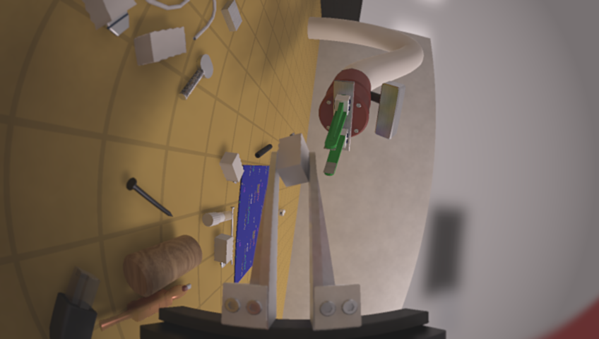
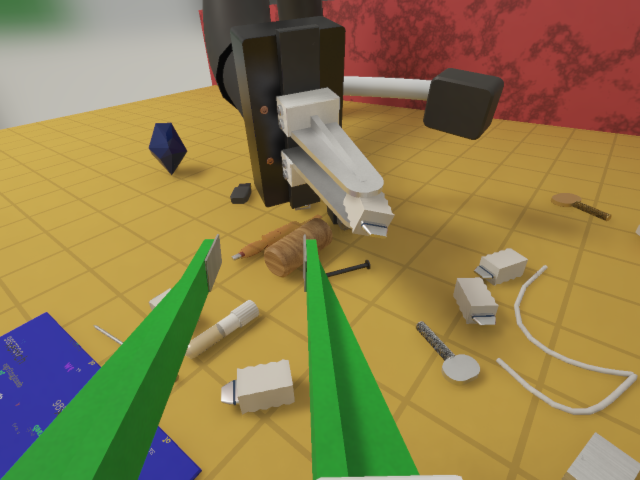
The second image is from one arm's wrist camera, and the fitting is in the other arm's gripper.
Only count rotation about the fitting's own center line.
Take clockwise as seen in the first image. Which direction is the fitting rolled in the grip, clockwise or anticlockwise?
Anticlockwise
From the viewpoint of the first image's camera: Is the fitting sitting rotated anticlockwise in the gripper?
Yes
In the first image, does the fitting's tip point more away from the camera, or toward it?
Away
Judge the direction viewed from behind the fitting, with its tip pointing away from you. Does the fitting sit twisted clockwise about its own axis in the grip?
No
